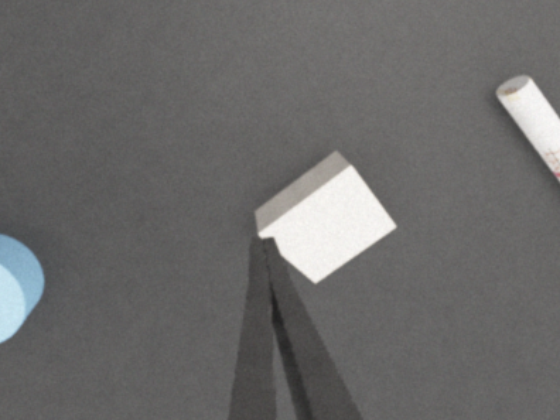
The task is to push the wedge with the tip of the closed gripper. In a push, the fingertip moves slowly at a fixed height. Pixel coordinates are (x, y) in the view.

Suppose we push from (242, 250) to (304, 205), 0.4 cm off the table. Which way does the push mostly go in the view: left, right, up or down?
right

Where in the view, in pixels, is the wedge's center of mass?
(320, 215)

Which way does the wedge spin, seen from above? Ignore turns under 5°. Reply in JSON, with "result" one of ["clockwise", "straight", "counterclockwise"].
{"result": "clockwise"}
